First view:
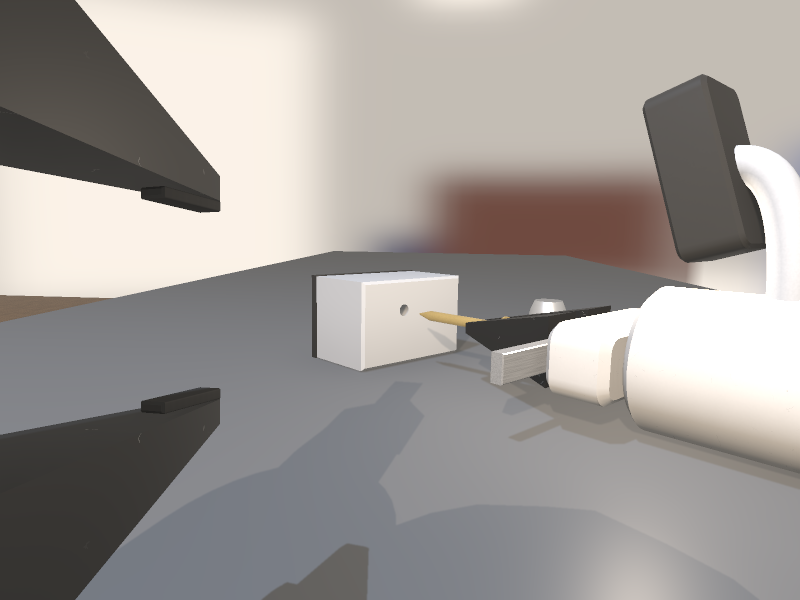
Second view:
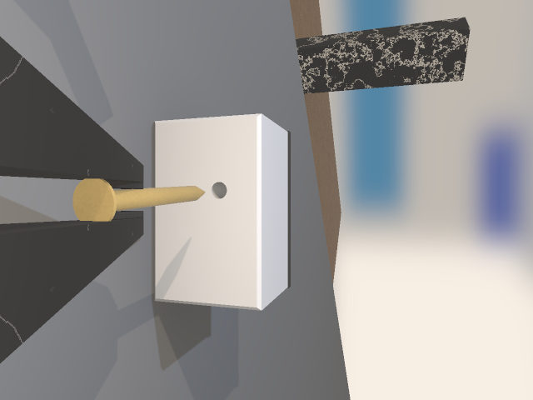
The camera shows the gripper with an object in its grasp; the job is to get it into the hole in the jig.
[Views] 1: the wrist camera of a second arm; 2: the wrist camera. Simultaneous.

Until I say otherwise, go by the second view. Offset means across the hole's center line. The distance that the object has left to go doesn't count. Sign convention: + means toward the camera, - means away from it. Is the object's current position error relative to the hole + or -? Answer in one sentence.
The error is -.
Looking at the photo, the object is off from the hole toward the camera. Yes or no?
No
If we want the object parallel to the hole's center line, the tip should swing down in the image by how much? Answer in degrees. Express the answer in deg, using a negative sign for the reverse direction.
+3.6
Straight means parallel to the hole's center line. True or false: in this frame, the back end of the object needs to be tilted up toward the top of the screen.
True
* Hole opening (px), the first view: (404, 310)
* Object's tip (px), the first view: (419, 313)
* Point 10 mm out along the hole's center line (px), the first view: (415, 312)
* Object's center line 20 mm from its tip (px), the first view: (446, 318)
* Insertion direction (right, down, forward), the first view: [-0.68, -0.11, 0.73]
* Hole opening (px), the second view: (219, 190)
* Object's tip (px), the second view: (204, 192)
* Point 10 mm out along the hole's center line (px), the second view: (208, 189)
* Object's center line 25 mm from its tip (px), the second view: (169, 195)
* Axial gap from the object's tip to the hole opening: 12.3 mm
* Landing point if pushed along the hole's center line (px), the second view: (217, 192)
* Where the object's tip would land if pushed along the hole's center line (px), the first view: (405, 311)
